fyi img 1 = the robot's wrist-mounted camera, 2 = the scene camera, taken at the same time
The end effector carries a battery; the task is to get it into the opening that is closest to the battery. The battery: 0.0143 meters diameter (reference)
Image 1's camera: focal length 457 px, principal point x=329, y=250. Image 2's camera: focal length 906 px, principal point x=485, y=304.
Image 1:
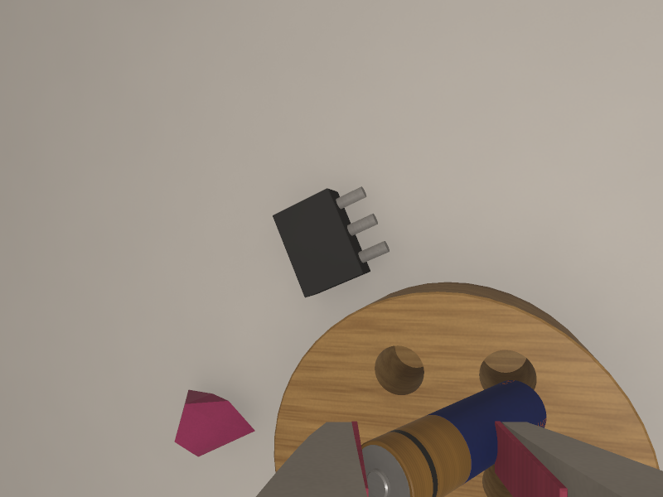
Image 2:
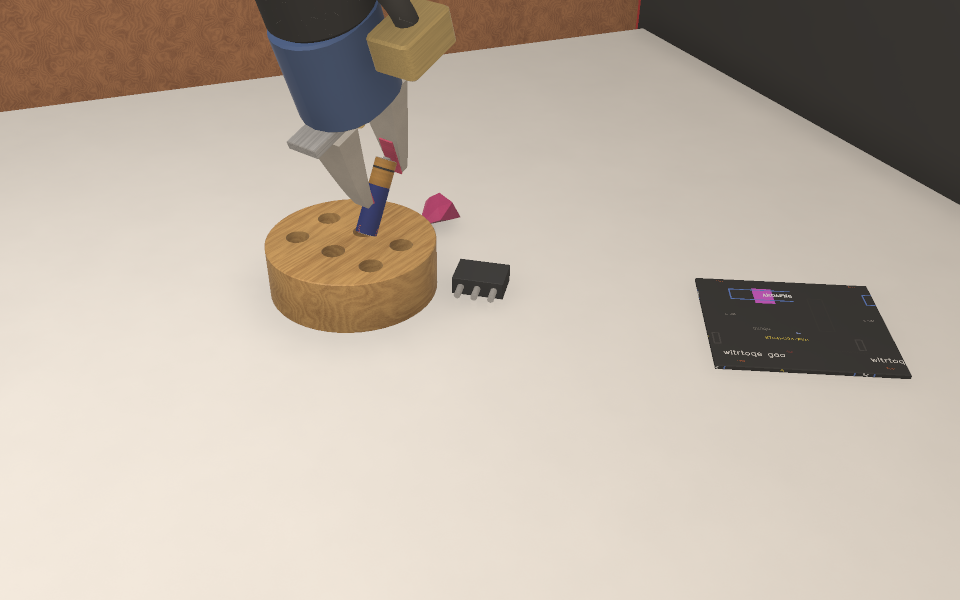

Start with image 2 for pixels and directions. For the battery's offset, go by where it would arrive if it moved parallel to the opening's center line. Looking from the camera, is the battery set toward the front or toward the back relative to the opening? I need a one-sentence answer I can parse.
It is set toward the front.
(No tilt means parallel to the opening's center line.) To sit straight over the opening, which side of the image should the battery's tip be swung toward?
Right
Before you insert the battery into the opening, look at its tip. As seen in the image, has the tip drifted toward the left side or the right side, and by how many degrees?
The left side, 19.0 degrees
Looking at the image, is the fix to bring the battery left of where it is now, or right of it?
The fix is to bring it right.
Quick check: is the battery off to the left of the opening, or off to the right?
It's off to the left.
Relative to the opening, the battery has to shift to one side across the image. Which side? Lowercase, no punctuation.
right
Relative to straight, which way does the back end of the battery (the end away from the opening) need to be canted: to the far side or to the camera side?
Camera side
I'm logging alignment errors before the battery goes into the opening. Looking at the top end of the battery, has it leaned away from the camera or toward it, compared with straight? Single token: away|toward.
away
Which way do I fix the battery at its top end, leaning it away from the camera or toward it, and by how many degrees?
Toward the camera, 23.9°
